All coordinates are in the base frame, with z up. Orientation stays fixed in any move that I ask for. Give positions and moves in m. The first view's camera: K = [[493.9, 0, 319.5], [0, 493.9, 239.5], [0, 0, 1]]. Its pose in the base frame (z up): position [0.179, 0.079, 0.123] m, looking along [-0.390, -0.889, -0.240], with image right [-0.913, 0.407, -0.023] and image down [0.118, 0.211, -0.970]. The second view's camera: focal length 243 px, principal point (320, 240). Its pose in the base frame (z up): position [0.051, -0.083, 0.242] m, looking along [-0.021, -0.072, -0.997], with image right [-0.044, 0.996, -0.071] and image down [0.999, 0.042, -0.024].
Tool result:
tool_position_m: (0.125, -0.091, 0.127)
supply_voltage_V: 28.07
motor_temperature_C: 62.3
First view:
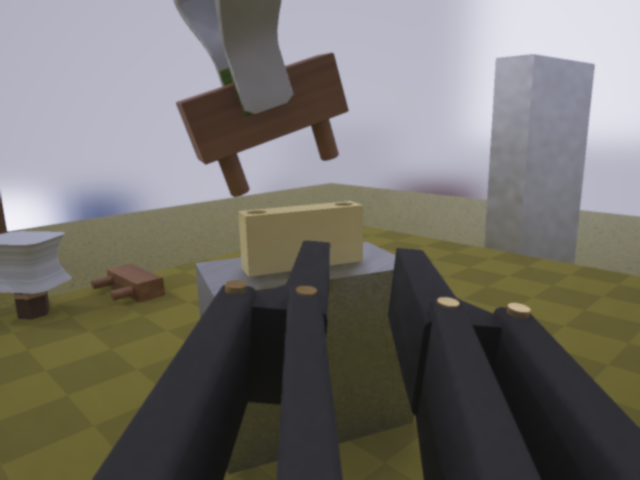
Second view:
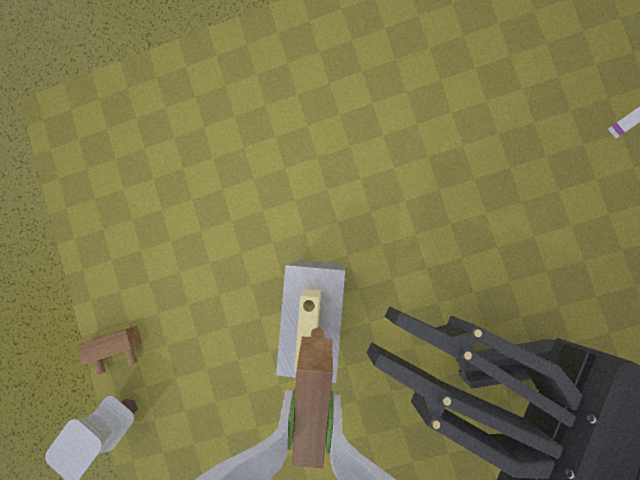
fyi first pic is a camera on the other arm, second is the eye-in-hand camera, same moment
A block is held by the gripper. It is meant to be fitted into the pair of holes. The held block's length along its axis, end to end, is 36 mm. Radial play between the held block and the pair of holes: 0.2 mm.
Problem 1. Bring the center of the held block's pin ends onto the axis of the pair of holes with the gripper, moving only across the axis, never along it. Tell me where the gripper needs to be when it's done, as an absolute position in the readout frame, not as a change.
(0.117, -0.098, 0.127)
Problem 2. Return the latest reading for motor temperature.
62.3 C
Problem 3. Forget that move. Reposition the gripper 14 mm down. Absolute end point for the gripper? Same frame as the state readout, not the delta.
(0.125, -0.091, 0.113)
